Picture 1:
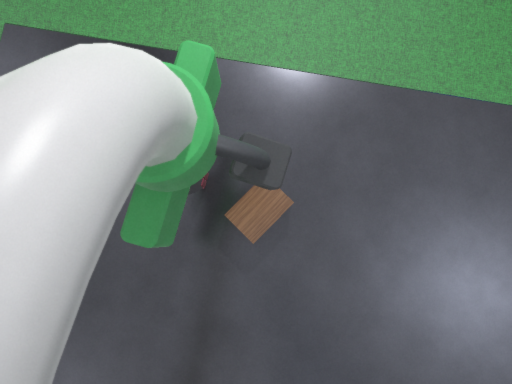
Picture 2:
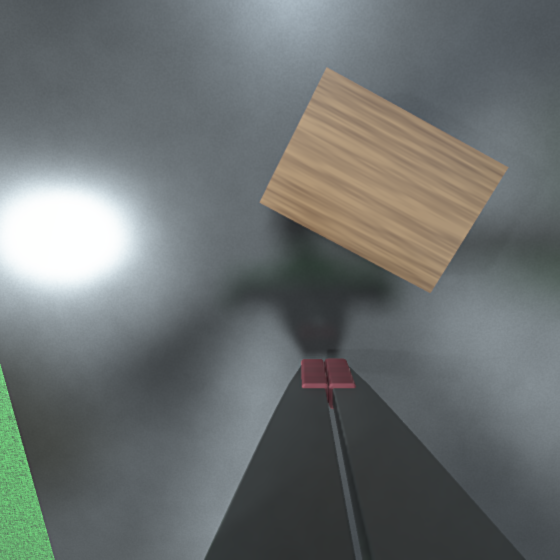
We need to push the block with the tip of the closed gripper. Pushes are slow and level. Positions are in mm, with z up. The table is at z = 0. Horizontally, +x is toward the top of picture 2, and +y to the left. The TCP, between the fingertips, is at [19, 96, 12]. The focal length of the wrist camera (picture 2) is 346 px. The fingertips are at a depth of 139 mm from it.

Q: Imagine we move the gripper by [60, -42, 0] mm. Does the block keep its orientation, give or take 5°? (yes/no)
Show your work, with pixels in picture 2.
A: The push goes from [323, 369] to [443, 218].
In picture 2, it goes mostly up.
The center of mass is at [368, 190].
The push's line passes right of the center of mass.
Pushing up, right of the center of mass, turns it counterclockwise.
Answer: no

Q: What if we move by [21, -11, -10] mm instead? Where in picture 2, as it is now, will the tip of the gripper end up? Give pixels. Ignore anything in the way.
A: [349, 311]
